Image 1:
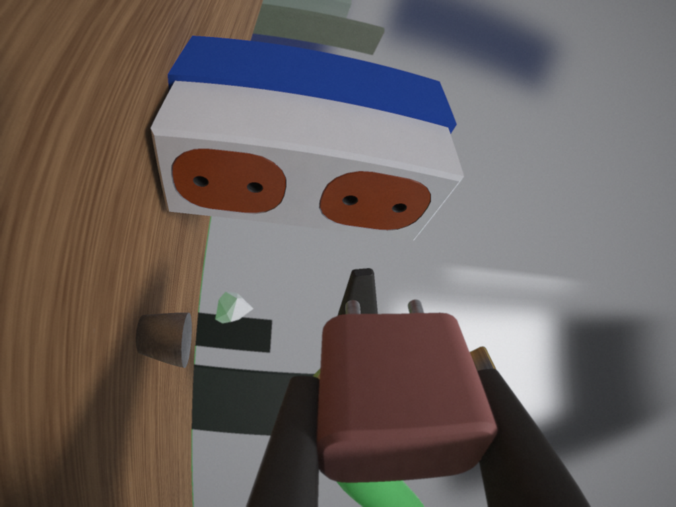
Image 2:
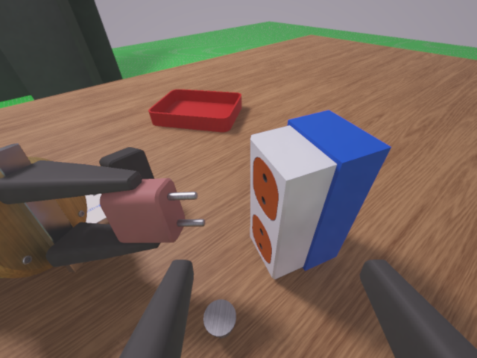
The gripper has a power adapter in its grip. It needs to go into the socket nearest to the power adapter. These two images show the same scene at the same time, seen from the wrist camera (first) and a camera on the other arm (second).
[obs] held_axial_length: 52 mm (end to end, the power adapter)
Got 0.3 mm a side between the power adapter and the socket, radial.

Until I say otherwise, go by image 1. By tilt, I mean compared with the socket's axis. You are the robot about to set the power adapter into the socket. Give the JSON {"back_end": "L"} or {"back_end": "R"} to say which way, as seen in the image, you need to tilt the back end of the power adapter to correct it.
{"back_end": "L"}

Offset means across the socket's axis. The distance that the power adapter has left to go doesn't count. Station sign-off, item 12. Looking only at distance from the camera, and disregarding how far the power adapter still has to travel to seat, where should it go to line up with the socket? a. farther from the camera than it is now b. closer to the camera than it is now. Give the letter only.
a

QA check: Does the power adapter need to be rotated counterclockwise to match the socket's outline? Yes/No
No

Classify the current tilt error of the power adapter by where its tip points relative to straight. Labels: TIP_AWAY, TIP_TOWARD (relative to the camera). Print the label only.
TIP_AWAY
